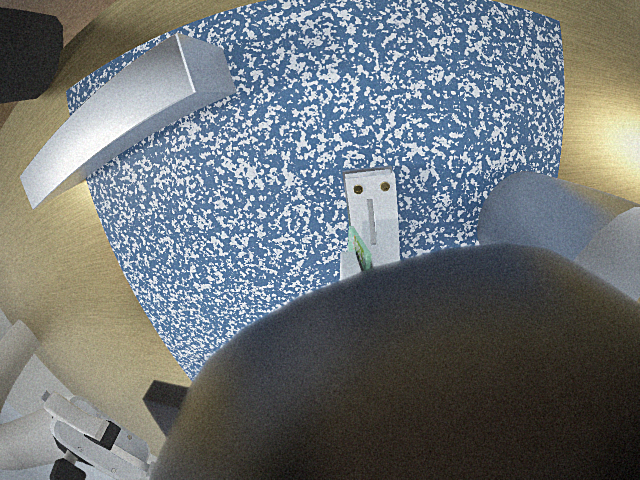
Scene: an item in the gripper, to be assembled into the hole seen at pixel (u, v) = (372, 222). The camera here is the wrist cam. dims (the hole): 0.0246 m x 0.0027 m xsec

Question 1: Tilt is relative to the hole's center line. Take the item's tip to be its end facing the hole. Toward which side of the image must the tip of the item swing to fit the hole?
Right
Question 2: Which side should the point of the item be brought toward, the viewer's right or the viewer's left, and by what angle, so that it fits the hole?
The viewer's right, 11°
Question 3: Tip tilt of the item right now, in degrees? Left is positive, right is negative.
+11°
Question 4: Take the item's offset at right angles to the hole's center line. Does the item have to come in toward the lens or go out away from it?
in
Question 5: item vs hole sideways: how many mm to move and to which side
13.2 mm, right
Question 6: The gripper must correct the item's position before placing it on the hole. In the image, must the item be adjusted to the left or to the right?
To the right
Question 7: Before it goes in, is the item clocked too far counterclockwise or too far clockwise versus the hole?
clockwise
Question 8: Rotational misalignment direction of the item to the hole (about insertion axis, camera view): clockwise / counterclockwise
clockwise
